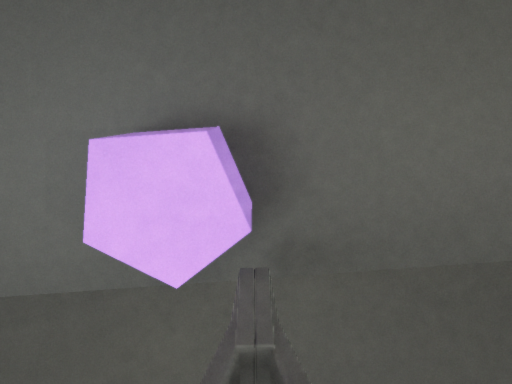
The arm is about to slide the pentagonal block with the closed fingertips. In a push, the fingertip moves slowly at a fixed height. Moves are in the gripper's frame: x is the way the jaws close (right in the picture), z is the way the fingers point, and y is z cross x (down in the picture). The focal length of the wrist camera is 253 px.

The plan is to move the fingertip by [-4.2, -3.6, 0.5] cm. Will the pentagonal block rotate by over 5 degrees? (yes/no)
yes
